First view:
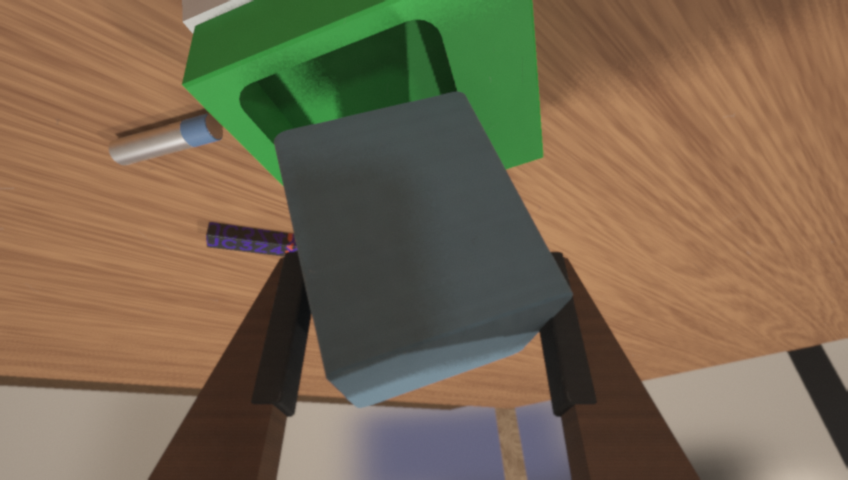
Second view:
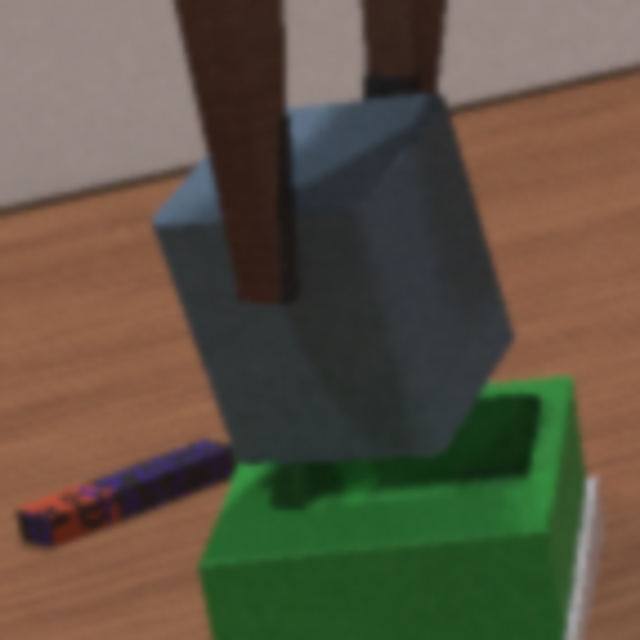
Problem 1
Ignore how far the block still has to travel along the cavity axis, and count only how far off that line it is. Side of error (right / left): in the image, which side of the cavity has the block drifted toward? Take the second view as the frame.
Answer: Left
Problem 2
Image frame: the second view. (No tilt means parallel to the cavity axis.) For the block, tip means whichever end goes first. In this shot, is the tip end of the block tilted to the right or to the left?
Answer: It's tilted to the right.
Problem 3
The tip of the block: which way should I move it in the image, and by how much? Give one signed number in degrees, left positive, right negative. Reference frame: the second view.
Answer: 8°
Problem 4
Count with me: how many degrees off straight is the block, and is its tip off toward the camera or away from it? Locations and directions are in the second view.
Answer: 7 degrees, away from the camera.
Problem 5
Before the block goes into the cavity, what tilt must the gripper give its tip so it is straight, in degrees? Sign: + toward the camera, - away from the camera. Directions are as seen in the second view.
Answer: +7°
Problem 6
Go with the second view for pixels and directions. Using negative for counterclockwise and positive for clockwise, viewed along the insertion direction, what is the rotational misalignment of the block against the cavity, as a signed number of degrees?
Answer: +17°
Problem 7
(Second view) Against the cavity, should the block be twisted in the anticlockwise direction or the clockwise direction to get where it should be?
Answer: anticlockwise
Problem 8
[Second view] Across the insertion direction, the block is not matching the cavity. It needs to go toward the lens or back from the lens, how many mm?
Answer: Toward the lens, 1.3 mm.
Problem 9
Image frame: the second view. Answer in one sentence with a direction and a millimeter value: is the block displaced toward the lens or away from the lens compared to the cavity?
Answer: It is displaced 1.3 mm away from the lens.
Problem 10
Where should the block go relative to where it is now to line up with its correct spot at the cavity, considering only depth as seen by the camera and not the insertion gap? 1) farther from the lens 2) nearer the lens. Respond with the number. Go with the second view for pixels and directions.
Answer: 2
